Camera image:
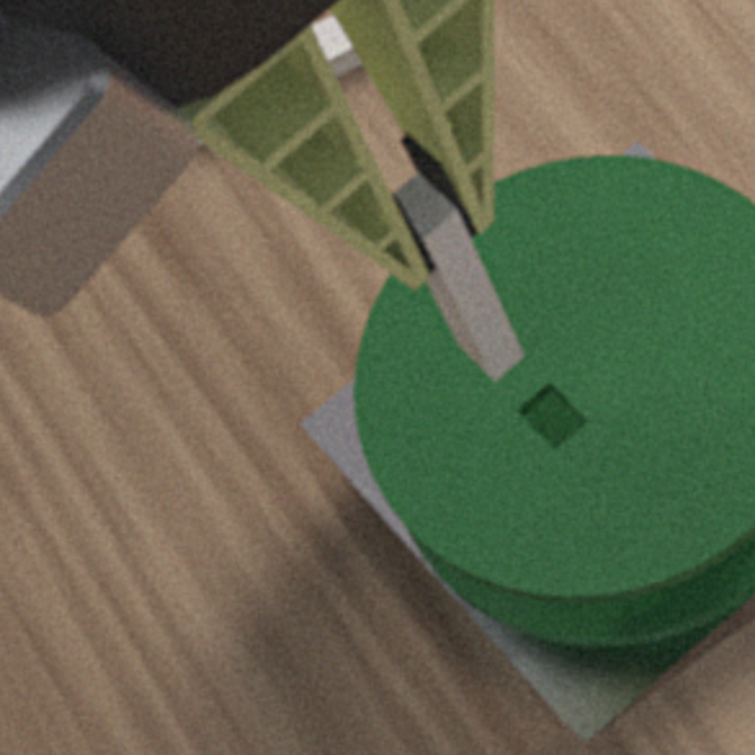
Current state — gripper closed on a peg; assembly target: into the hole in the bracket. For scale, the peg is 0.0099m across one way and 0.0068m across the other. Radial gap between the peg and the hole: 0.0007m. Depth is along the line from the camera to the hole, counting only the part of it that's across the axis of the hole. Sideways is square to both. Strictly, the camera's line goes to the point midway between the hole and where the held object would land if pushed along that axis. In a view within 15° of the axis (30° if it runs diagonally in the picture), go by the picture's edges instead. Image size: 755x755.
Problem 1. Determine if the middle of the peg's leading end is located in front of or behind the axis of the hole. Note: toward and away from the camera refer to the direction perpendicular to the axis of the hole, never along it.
behind
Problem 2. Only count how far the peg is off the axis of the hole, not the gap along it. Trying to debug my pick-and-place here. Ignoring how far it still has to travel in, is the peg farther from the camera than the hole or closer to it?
Farther
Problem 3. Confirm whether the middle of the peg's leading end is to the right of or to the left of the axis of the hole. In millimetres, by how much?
left, 4.8 mm
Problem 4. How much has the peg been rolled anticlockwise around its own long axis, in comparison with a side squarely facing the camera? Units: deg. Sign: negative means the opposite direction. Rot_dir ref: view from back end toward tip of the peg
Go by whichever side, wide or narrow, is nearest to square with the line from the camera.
17
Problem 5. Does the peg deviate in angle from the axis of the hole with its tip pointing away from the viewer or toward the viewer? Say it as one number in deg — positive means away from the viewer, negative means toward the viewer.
0
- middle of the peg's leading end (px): (491, 350)
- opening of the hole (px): (552, 415)
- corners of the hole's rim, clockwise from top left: (516, 410), (549, 381), (588, 421), (554, 450)
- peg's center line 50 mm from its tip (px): (427, 218)
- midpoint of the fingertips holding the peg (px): (437, 239)
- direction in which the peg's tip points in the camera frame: [0.21, 0.37, 0.90]
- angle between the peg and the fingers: 5°
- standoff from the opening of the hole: 24.9 mm
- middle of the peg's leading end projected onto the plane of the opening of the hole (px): (518, 406)
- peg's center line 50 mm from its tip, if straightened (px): (427, 218)
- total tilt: 0°
